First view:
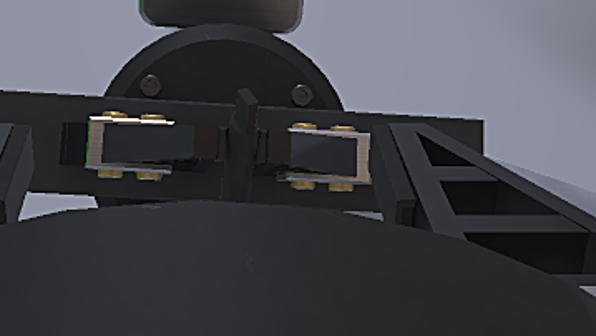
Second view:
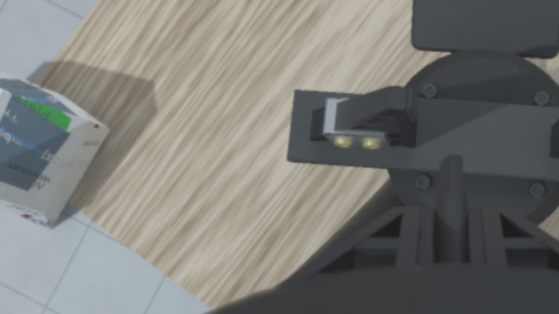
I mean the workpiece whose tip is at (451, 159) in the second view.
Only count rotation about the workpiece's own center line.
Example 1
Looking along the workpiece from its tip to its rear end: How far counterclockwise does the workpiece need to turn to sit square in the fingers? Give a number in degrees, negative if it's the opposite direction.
-27
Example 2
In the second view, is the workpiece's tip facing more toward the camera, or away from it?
away
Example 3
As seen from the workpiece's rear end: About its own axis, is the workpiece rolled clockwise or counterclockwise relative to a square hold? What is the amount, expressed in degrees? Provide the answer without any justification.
27 degrees clockwise
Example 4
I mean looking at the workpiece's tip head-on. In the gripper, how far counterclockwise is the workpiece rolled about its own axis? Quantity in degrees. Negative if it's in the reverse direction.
27
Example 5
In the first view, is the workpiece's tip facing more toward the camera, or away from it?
toward
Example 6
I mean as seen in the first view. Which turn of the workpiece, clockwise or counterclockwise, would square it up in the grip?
clockwise
